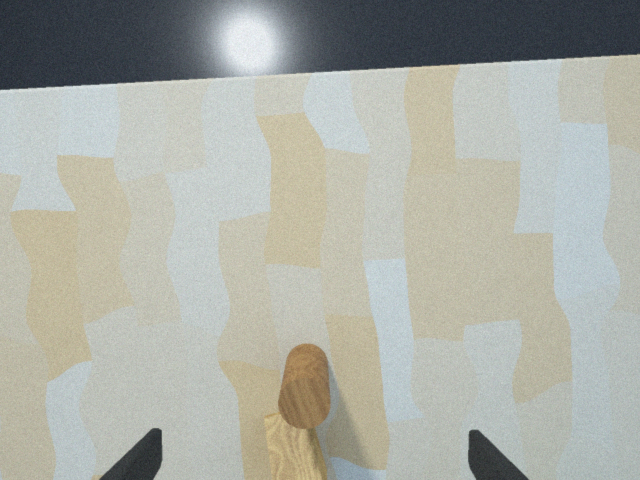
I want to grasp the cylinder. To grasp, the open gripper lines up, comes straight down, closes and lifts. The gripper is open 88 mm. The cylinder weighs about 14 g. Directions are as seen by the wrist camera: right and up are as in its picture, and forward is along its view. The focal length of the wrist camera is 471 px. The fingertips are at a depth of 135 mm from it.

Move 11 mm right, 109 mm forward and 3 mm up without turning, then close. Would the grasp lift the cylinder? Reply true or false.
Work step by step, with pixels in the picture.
Open fingertips: (253, 347) and (422, 348)
Their height above the table: 19 mm
Way in: clear.
The fingers overlap it by 33 mm from their tips.
They only catch its edge, so the first finger pushes it aside.
Answer: false
